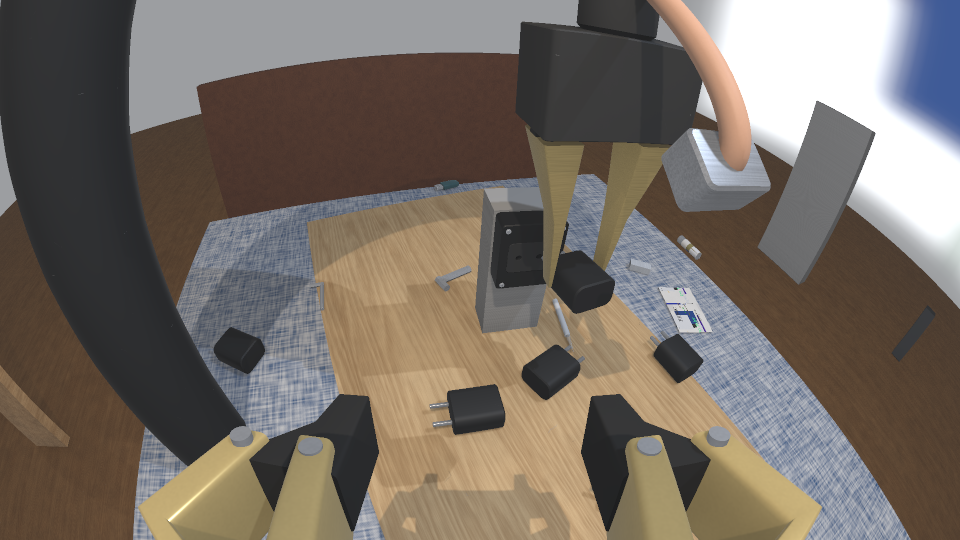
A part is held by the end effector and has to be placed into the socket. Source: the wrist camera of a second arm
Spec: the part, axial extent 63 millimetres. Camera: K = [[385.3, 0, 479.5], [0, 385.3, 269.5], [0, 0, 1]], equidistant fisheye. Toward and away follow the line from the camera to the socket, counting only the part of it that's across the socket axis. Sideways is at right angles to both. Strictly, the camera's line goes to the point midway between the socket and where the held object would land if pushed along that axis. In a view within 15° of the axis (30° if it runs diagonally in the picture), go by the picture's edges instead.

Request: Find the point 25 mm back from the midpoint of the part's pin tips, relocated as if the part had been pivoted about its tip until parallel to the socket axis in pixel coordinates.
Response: [563, 273]
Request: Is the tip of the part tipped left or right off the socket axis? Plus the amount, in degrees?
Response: Left, 11°
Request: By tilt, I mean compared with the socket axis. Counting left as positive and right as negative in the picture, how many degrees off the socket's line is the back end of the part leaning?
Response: -11°
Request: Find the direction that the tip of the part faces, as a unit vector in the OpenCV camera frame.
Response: [-0.37, -0.53, 0.76]
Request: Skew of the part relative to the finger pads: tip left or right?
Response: Left
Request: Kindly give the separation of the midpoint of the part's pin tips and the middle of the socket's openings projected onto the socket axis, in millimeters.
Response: 8 mm
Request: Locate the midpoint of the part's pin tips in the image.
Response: [552, 255]
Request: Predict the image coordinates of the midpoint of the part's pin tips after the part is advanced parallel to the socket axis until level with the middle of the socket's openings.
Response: [549, 249]
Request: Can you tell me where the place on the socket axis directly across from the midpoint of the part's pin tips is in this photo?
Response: [532, 263]
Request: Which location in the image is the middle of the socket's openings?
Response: [529, 257]
